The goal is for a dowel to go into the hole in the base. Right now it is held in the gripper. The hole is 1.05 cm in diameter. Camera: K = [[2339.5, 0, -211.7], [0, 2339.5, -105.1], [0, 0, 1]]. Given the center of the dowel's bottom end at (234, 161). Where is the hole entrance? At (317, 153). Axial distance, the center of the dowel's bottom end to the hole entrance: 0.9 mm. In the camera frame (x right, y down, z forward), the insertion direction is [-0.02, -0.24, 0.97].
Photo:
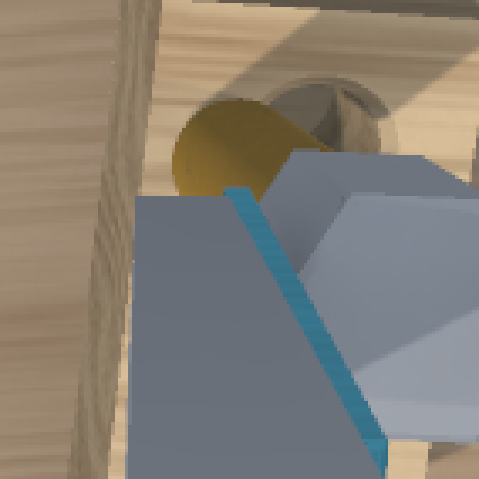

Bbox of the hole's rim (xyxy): [249, 89, 384, 216]
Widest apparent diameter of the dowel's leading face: 104 px
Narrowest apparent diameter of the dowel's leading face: 102 px
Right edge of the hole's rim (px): (384, 153)
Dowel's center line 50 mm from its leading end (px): (411, 315)
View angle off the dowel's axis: 15°
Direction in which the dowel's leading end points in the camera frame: [-0.01, -0.06, 1.00]
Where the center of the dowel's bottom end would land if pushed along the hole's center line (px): (232, 157)
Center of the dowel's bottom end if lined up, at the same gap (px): (319, 157)

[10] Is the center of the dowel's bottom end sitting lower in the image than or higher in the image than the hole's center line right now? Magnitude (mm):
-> 0 mm

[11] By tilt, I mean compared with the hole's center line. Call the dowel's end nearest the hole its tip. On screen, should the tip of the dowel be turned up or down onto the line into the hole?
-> up
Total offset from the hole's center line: 7 mm
